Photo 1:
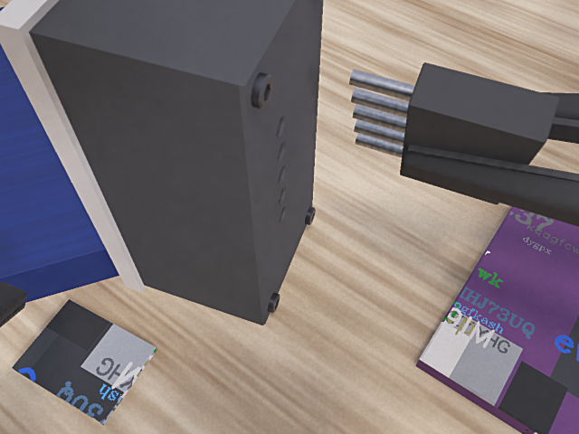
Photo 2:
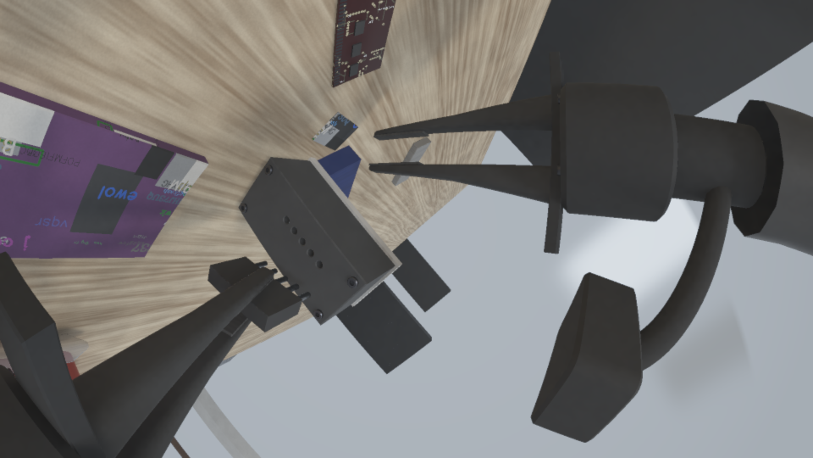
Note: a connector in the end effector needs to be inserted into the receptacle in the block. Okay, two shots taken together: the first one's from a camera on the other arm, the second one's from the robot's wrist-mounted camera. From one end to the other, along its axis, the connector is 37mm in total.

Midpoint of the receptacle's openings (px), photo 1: (281, 175)
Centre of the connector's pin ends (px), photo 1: (354, 111)
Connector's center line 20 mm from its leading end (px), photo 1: (442, 136)
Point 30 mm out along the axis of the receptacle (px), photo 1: (409, 211)
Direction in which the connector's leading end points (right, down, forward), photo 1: [-0.92, -0.32, 0.22]
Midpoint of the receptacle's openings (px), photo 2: (301, 241)
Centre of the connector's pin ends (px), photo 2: (285, 278)
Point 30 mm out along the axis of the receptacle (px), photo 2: (263, 252)
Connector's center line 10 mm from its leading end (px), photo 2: (273, 283)
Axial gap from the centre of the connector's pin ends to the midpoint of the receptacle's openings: 12 mm
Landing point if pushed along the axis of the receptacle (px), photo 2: (299, 273)
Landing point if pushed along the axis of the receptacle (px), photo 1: (303, 98)
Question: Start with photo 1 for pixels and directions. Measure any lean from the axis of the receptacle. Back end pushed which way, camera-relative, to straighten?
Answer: Away from the camera.
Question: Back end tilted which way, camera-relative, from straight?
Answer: Toward the camera.
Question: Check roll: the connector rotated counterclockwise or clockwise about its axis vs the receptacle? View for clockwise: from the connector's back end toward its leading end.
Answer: Counterclockwise
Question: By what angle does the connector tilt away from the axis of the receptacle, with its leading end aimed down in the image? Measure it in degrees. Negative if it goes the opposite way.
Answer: -2
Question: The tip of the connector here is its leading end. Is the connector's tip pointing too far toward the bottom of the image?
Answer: No
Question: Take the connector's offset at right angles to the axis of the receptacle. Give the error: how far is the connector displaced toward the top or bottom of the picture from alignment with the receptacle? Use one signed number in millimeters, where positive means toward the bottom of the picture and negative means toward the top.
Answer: -18 mm
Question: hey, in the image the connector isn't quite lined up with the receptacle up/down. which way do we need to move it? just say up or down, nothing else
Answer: down
